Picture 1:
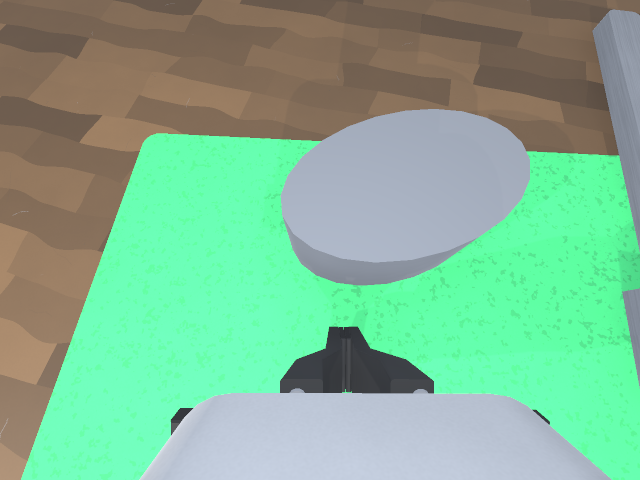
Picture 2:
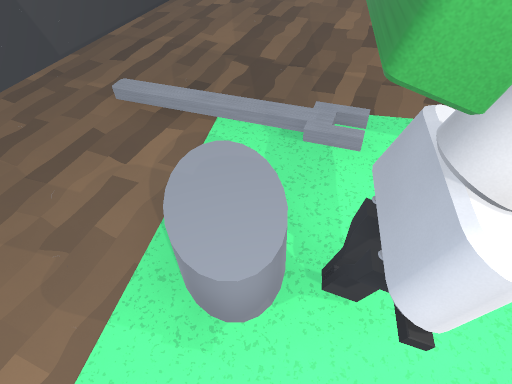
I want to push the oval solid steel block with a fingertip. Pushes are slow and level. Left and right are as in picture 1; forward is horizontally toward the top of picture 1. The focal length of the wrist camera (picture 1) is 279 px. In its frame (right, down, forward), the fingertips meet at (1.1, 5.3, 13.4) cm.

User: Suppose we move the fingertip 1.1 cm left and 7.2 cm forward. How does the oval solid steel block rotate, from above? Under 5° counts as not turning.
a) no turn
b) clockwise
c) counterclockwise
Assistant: b
